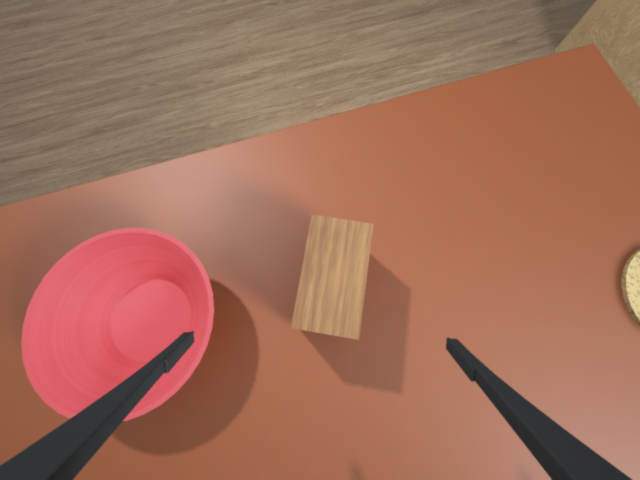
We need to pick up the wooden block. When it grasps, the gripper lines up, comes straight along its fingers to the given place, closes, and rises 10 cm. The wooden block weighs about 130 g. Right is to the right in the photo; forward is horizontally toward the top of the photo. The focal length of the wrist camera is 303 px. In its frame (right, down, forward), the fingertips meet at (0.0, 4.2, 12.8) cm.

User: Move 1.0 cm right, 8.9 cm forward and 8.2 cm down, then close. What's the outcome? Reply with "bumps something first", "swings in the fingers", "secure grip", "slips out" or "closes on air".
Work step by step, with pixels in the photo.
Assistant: Open fingertips: (263, 210) and (402, 213)
Their height above the table: 4.8 cm
Way in: clear.
The fingers overlap it by 1.7 cm from their tips.
They meet a corner or a slope.
That's too steep for friction to hold.
Answer: slips out
